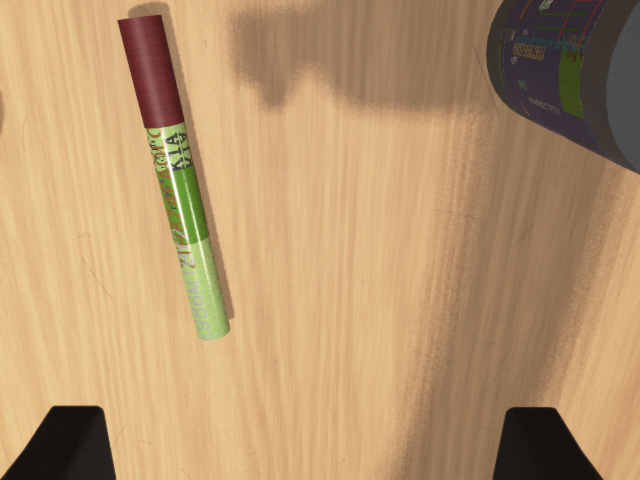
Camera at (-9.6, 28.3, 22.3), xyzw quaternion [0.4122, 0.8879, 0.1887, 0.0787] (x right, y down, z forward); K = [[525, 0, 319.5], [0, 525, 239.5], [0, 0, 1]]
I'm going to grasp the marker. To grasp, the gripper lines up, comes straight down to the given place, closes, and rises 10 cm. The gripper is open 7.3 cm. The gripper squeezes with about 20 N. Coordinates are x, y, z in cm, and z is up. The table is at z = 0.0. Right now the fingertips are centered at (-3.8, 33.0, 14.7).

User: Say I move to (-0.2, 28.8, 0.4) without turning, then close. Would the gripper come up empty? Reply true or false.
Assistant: false

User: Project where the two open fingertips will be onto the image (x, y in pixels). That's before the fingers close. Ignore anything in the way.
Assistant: (98, 196) and (265, 198)

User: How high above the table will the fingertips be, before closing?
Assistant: 0.4 cm

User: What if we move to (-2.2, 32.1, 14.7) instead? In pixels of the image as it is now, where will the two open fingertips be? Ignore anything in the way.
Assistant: (27, 469) and (404, 469)

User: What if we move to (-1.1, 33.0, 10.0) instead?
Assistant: (119, 373) and (375, 375)

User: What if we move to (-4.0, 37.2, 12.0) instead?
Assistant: (294, 437) and (576, 438)

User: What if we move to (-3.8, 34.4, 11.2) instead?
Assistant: (206, 365) and (489, 367)

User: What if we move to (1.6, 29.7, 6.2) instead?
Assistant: (31, 304) and (241, 306)

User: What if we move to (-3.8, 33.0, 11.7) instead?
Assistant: (153, 350) and (456, 352)
